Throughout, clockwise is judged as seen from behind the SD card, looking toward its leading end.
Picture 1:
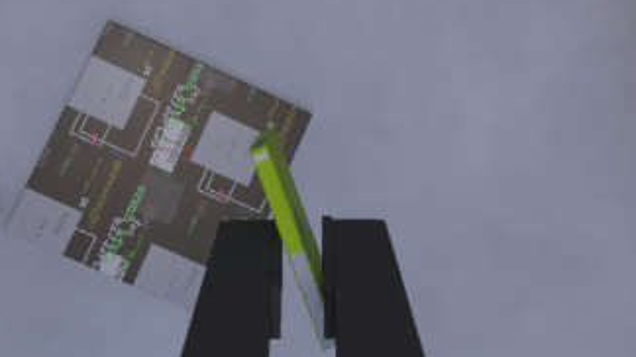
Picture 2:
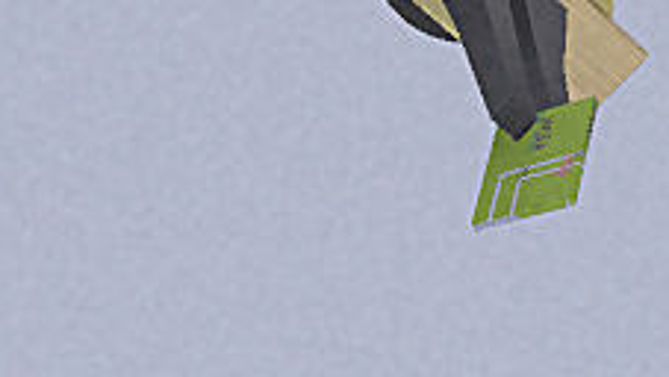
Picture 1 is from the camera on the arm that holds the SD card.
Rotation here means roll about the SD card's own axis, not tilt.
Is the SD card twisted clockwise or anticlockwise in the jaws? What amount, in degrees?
anticlockwise, 21°
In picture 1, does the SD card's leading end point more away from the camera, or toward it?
away
